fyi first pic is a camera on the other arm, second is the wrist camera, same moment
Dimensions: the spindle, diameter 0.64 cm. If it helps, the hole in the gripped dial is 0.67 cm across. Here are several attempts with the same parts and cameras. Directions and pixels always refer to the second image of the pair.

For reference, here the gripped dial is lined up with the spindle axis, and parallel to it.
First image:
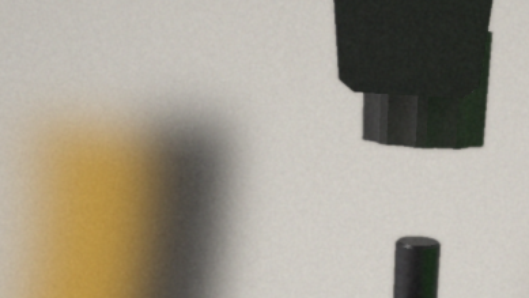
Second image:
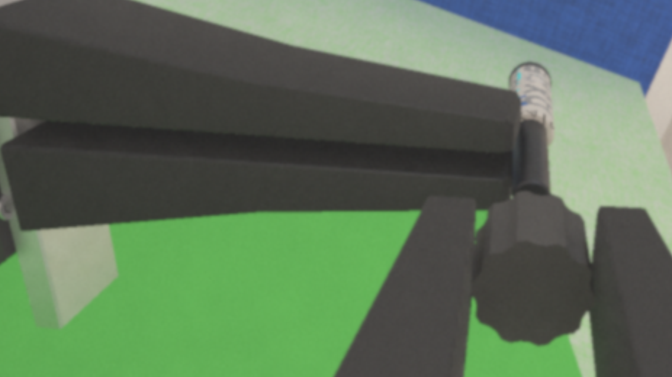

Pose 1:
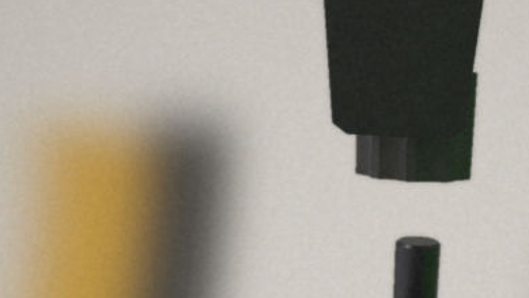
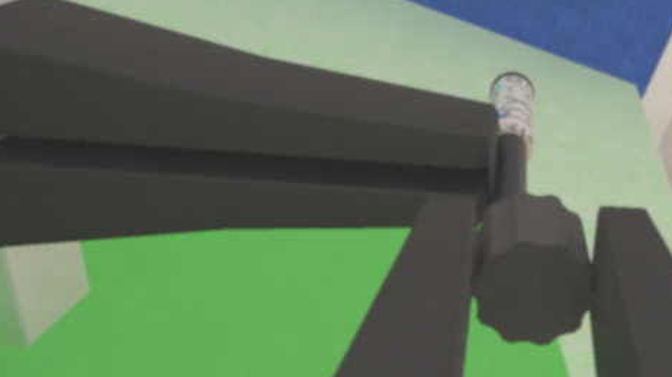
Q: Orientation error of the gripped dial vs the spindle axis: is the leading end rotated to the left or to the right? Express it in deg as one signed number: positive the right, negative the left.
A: -2
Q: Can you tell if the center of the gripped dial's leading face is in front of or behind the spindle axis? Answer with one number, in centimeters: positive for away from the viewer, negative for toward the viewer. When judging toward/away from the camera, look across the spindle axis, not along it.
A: -0.1

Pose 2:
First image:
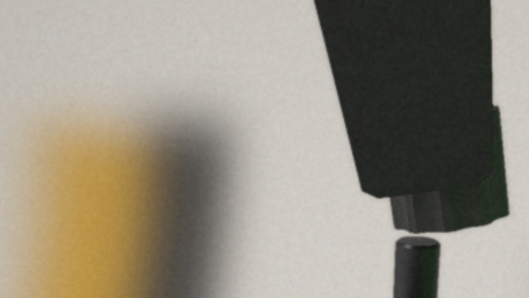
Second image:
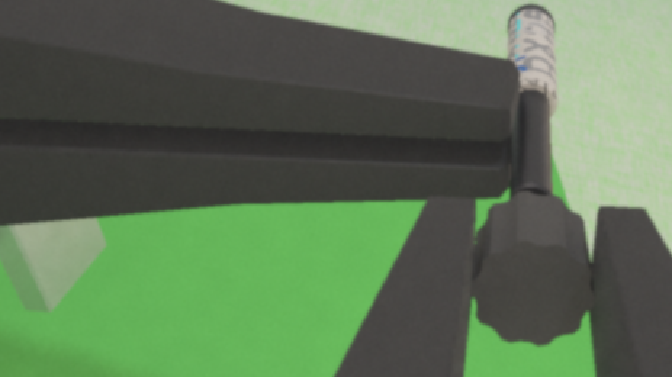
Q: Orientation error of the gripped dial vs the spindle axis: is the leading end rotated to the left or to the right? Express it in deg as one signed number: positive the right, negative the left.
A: 0
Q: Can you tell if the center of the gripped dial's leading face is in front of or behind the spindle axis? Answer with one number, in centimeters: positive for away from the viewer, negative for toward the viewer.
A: 0.4

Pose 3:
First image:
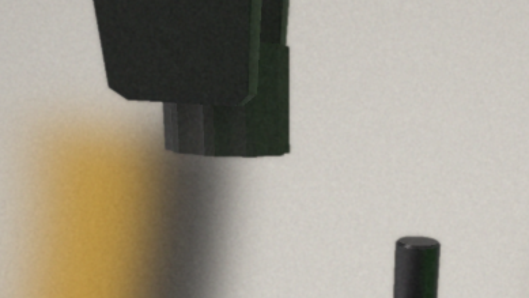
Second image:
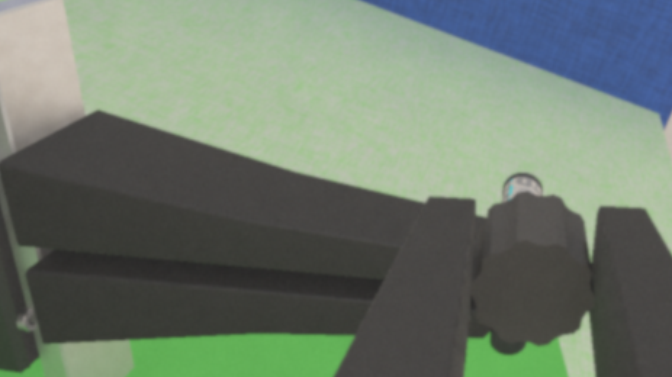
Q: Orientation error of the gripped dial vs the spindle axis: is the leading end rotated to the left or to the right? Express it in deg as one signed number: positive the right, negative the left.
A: -2
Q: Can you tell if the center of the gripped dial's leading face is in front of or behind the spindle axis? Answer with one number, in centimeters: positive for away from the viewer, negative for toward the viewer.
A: -2.6

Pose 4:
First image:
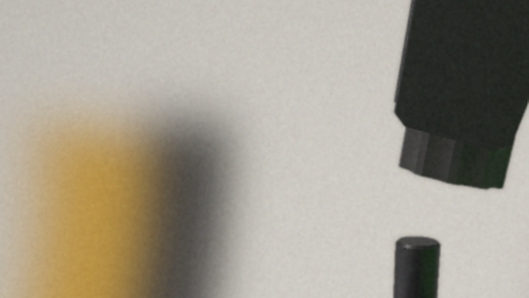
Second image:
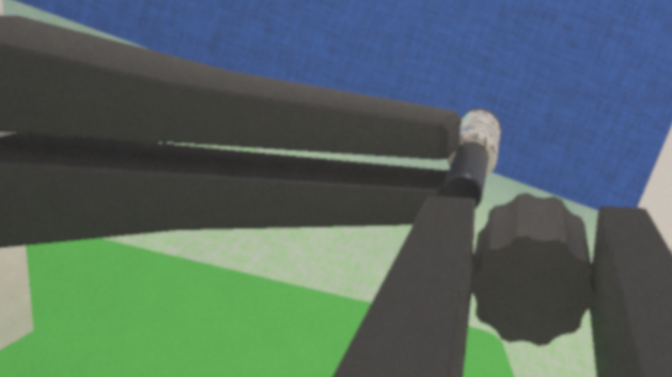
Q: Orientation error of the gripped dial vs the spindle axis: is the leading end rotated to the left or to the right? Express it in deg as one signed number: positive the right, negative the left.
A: 0
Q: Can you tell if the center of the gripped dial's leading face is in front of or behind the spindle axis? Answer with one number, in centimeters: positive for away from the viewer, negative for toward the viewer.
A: 0.5

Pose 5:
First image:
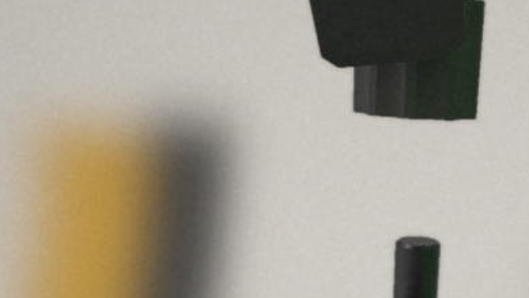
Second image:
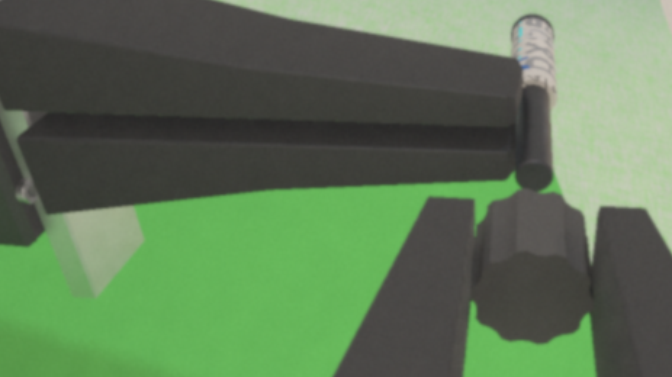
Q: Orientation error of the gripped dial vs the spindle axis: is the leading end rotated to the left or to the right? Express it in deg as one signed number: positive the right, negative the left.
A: 0
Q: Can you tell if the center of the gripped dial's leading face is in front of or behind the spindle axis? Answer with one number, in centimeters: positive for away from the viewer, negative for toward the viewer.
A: -0.1
